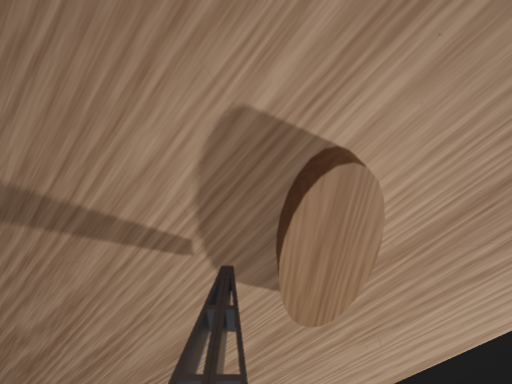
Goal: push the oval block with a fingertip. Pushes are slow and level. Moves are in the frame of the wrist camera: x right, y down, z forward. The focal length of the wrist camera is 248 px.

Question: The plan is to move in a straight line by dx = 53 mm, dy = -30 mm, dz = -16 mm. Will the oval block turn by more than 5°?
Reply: Yes

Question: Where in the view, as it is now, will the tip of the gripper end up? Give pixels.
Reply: (344, 216)

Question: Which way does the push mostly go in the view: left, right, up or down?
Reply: right
